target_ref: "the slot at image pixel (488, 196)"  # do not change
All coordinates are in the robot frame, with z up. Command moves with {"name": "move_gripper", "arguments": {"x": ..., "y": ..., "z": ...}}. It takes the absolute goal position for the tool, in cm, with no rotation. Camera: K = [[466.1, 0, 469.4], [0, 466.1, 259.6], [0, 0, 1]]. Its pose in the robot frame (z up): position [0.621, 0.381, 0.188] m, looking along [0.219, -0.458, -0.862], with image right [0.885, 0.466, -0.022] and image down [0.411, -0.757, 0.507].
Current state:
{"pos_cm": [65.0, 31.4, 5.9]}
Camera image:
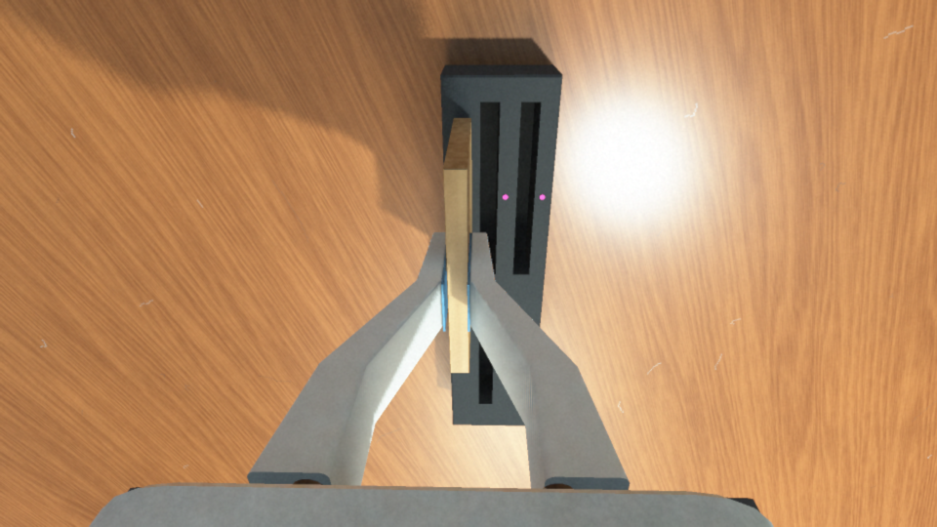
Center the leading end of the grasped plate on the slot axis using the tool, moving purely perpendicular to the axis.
{"name": "move_gripper", "arguments": {"x": 65.6, "y": 32.3, "z": 5.9}}
